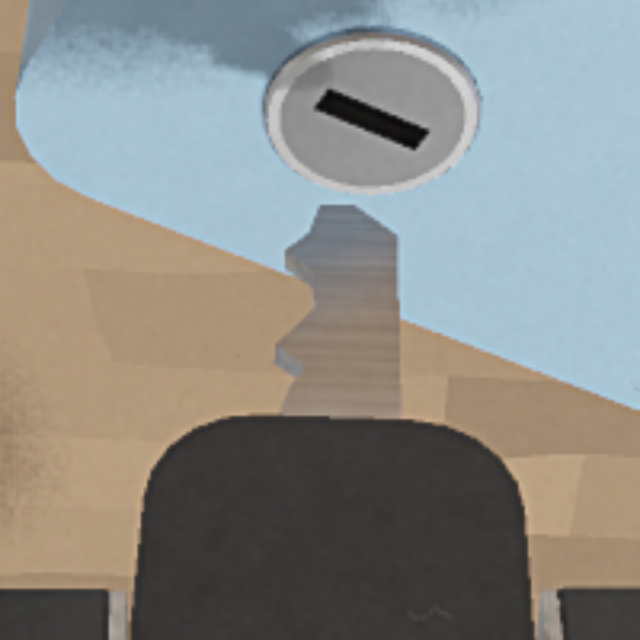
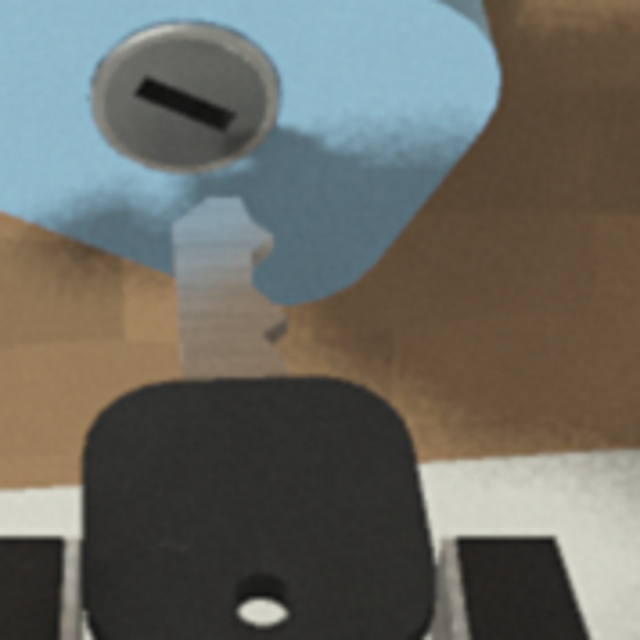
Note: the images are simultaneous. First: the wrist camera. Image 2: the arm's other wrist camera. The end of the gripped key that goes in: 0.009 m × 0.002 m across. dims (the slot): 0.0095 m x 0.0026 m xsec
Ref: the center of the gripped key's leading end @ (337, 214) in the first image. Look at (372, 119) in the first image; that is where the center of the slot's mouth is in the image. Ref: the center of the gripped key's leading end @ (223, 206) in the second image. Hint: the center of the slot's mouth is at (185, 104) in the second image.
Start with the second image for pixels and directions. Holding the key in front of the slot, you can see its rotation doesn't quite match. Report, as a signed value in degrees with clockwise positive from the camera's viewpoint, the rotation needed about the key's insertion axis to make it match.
+28 degrees

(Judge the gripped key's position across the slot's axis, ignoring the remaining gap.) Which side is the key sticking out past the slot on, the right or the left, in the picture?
right

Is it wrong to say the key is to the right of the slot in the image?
No

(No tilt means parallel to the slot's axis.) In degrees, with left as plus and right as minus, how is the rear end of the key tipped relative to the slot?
-2°

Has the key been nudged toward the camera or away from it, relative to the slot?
Away from it

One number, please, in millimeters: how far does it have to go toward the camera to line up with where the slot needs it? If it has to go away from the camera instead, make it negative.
+1.6 mm

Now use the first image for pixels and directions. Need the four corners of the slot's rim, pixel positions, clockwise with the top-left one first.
(328, 87), (431, 130), (415, 150), (312, 108)

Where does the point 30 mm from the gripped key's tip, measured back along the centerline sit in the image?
(332, 546)

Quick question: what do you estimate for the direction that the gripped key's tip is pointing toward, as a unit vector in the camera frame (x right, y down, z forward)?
[0.04, -0.58, 0.82]

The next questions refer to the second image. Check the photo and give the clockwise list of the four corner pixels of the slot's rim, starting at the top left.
(145, 75), (237, 113), (224, 132), (132, 95)

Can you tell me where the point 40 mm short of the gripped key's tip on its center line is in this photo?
(261, 607)

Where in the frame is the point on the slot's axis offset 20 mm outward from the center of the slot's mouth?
(189, 257)

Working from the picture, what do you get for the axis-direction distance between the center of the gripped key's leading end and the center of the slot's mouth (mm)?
12.2 mm

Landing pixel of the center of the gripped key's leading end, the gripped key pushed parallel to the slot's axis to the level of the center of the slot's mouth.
(219, 116)

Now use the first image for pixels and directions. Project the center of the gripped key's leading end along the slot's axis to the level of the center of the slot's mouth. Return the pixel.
(334, 105)

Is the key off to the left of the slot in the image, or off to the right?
It's off to the left.

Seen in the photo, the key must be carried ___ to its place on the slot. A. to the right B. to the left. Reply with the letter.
A
